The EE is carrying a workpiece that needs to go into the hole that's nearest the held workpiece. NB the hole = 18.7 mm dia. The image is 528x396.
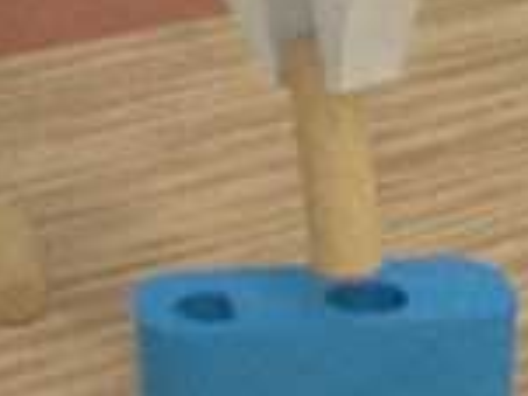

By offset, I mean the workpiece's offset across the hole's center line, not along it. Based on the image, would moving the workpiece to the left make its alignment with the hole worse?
Yes
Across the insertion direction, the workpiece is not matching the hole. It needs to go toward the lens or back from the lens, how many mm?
Back from the lens, 4.4 mm.
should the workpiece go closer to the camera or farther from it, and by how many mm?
farther from the camera, 4.4 mm
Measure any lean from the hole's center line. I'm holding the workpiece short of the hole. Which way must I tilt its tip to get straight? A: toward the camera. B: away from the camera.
B
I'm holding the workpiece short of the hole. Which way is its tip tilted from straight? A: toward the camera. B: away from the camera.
A
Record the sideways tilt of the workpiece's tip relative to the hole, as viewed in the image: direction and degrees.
Right, 7°
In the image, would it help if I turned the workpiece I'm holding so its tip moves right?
No
